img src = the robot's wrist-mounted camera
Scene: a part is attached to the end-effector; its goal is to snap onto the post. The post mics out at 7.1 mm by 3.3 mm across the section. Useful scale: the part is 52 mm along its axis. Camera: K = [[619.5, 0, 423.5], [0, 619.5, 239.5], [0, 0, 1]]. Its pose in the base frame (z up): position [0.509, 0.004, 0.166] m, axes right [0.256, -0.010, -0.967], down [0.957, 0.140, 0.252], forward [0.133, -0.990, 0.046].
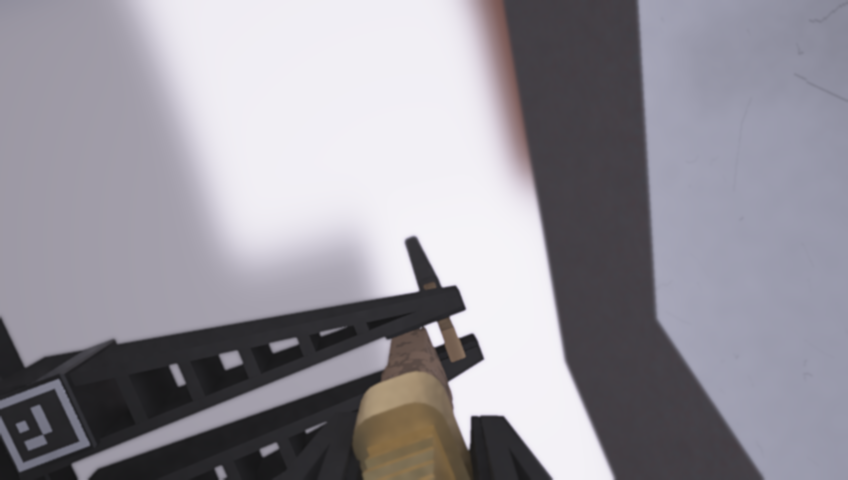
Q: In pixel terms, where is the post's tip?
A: (453,344)

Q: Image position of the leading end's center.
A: (418,358)

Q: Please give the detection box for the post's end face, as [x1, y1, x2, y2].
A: [440, 326, 465, 362]

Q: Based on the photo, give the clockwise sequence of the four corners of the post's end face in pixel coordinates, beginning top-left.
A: (440,332), (454,326), (465,357), (451,362)

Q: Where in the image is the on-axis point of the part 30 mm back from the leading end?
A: (416,438)

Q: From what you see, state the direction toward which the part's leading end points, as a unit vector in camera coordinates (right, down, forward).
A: [0.00, -0.19, 0.98]

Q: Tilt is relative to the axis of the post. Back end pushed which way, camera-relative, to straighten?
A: Toward the camera.

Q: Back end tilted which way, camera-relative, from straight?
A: Away from the camera.

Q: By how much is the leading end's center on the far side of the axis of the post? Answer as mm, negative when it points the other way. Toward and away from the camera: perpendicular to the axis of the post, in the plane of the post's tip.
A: -3.4

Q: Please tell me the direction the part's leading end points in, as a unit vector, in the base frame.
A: [-0.05, -1.00, -0.01]

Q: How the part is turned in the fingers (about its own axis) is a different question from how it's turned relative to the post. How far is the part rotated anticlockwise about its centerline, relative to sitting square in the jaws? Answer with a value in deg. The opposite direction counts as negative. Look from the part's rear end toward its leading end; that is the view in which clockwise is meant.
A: 22

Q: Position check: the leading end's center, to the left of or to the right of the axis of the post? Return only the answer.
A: left

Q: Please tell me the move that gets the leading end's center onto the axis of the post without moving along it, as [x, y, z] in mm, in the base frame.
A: [3.2, -0.6, -7.5]

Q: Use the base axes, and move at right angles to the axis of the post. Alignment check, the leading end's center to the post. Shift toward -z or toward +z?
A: -z

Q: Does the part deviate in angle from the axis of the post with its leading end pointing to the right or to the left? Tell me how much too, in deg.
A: right, 5°

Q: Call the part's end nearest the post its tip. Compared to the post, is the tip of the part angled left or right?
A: Right.
